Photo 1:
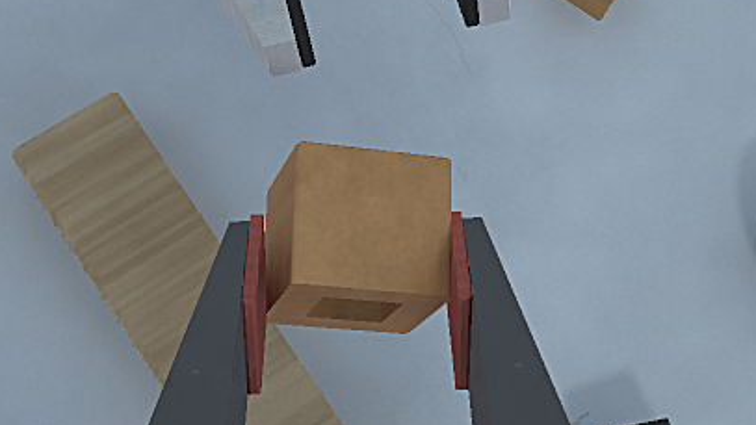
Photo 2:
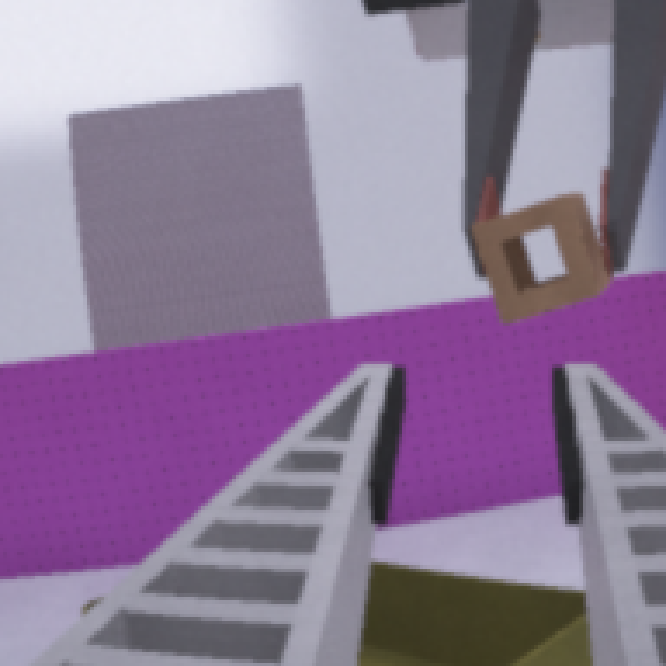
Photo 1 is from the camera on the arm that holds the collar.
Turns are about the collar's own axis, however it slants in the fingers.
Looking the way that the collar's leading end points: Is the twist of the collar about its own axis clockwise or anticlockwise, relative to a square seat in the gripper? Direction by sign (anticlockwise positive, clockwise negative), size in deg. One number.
-15
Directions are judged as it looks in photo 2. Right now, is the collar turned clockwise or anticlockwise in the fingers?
anticlockwise
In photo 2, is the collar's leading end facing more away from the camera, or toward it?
toward
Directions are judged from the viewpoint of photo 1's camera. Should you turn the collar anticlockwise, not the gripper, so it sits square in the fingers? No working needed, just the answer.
yes
